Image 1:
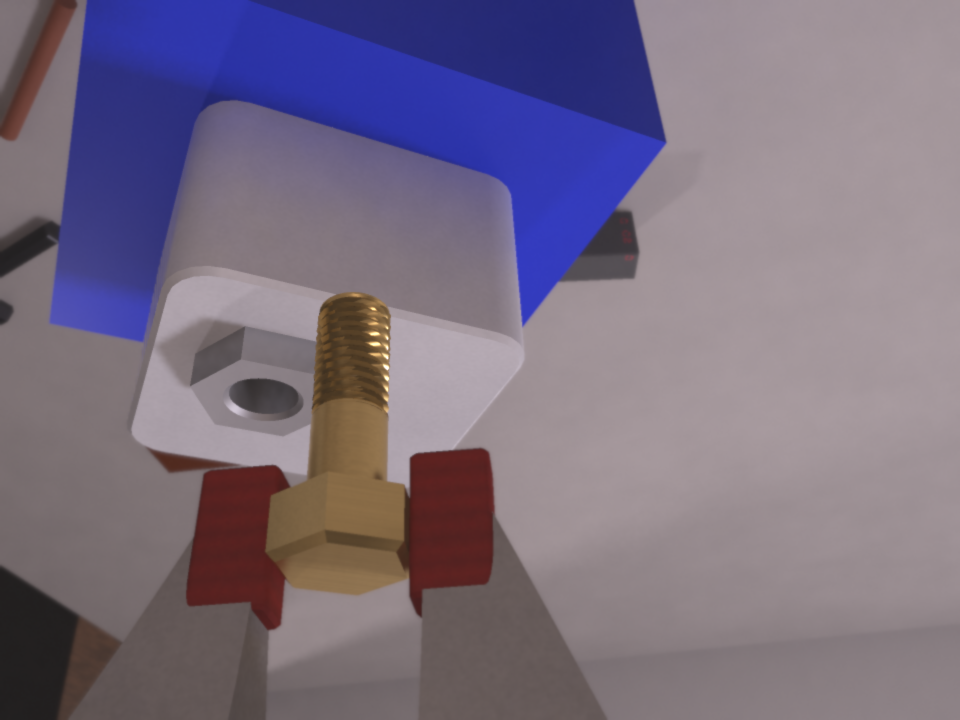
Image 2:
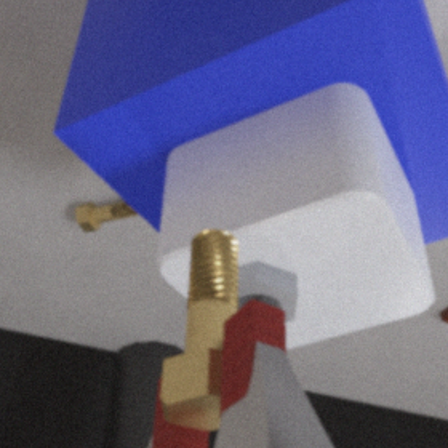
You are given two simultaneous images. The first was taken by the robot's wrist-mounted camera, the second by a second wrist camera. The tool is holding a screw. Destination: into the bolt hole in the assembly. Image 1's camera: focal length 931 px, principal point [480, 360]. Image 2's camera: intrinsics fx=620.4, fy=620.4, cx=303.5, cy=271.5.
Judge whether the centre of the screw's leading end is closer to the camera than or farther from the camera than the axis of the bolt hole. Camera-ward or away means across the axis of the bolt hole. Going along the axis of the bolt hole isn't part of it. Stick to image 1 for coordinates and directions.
Closer

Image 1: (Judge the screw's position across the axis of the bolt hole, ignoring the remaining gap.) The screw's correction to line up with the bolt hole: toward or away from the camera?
Away

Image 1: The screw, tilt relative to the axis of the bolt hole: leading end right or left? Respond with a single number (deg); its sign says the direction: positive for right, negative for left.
0

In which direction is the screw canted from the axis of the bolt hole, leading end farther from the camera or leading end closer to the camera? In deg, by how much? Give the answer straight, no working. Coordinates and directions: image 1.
0°
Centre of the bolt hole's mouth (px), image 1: [263, 400]
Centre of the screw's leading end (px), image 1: [354, 312]
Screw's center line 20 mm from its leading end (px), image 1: [349, 439]
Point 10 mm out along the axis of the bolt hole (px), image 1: [257, 455]
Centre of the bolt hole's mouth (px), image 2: [256, 308]
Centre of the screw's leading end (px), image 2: [214, 242]
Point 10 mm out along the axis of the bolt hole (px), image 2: [256, 343]
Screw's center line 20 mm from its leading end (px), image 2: [211, 326]
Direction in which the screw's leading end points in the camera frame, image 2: [-0.06, -0.81, 0.58]
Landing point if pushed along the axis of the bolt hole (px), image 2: [215, 235]
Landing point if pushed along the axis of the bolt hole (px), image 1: [355, 301]
